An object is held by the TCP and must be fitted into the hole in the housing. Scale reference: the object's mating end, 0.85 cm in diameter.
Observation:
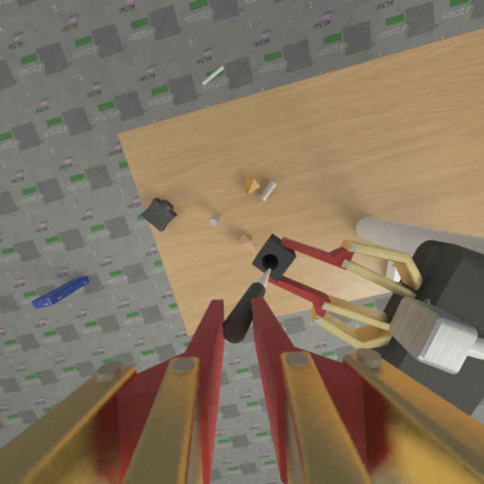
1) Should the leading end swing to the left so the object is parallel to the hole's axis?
yes
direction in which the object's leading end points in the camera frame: [0.30, -0.12, 0.95]
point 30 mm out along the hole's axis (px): (267, 271)
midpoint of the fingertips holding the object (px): (238, 318)
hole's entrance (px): (269, 262)
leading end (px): (269, 269)
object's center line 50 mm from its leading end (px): (256, 291)

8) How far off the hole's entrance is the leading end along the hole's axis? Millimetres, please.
Hard to tell from nearly end-on: roughly 0 to 13 mm. A side view would settle it.
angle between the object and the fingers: 20°

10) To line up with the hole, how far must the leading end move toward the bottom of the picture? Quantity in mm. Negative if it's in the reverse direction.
-4

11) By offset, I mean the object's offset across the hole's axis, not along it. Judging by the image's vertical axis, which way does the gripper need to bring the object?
Up
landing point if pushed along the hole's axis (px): (270, 267)
